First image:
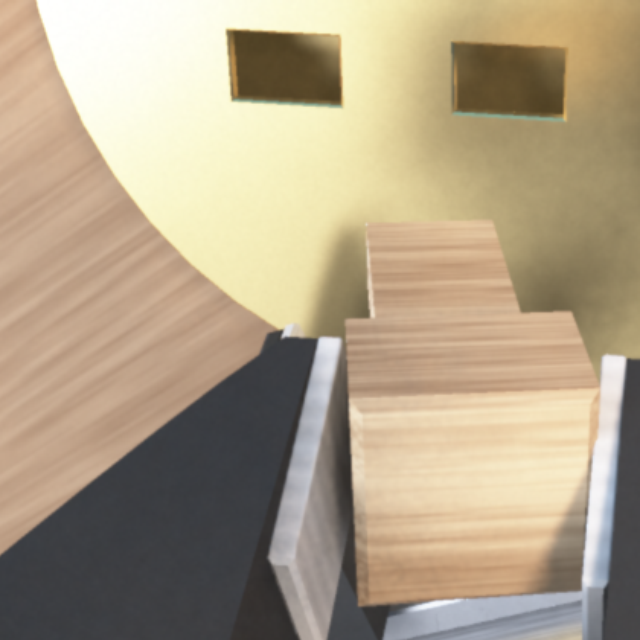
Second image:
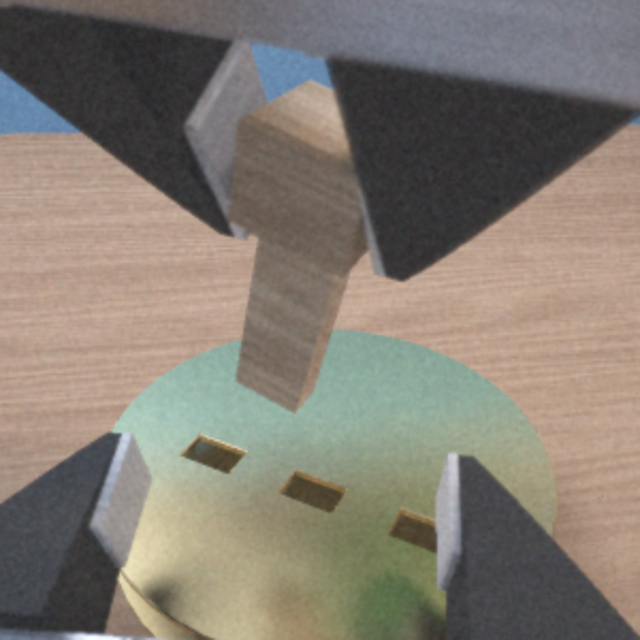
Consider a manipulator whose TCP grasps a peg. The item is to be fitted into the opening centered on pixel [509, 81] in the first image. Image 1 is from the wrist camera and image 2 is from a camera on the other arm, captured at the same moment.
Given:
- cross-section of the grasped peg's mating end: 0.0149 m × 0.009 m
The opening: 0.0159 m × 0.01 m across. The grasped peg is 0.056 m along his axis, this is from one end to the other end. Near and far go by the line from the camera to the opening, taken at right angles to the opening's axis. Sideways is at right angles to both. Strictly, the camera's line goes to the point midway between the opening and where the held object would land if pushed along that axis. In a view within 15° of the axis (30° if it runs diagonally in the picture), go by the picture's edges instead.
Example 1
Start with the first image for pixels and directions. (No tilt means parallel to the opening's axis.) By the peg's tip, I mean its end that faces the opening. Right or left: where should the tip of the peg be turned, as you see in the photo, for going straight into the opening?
right
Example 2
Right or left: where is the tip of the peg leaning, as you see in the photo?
left
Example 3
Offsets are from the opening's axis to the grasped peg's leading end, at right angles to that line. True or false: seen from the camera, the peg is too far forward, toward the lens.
False
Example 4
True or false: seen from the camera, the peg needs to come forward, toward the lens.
True
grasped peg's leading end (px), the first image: (430, 256)
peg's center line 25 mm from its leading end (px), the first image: (447, 347)
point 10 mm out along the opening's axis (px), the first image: (500, 99)
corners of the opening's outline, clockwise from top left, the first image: (453, 43), (565, 49), (563, 119), (454, 112)
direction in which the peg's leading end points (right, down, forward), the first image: [-0.17, -0.47, 0.86]
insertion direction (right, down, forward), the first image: [0.06, -0.45, 0.89]
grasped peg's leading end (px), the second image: (275, 385)
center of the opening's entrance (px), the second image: (313, 490)
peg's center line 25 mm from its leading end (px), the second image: (297, 293)
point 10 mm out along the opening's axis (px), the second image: (314, 465)
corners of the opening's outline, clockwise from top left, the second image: (296, 469), (347, 488), (331, 512), (279, 492)
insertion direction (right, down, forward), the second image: [-0.04, 0.70, 0.72]
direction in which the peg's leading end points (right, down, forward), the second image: [-0.25, 0.59, 0.77]
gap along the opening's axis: 42.5 mm
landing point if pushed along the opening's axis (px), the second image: (280, 511)
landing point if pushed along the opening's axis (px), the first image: (477, 153)
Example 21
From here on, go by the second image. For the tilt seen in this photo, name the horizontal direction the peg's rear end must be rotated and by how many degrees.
Left, 11°
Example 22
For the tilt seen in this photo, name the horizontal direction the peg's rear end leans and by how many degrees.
Right, 11°
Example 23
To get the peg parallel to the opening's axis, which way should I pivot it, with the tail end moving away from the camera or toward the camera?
away
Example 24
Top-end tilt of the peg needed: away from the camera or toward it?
The top end needs tilting 8° away from the camera.
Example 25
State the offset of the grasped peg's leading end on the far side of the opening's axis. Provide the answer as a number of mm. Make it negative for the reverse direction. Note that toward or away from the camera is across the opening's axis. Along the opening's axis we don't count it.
-7.5
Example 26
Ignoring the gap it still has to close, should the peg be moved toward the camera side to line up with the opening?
No
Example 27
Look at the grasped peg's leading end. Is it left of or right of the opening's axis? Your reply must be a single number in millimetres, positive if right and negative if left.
-9.1
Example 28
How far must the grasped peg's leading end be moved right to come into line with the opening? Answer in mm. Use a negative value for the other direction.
9.1
